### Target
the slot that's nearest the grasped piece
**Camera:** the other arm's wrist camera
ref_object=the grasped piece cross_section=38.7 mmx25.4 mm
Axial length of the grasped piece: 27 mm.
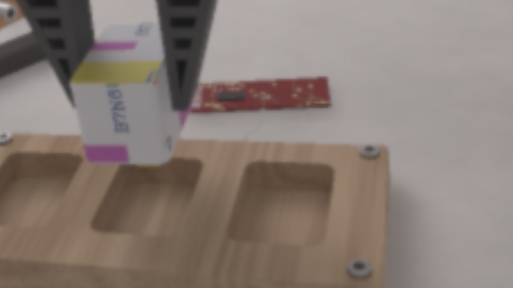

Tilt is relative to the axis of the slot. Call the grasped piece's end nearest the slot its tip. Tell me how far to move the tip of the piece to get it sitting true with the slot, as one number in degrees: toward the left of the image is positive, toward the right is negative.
2°

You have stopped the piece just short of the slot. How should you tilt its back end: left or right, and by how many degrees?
Right, 2°

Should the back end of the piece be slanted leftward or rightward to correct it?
It should be slanted rightward.

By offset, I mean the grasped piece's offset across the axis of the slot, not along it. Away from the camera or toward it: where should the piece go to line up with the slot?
Toward it
